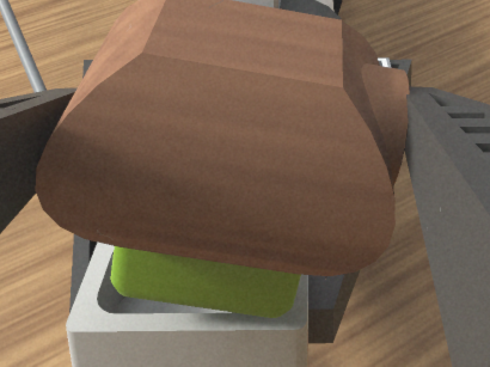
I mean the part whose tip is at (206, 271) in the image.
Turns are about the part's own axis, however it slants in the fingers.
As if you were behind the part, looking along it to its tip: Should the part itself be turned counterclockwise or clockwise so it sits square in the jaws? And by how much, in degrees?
0°
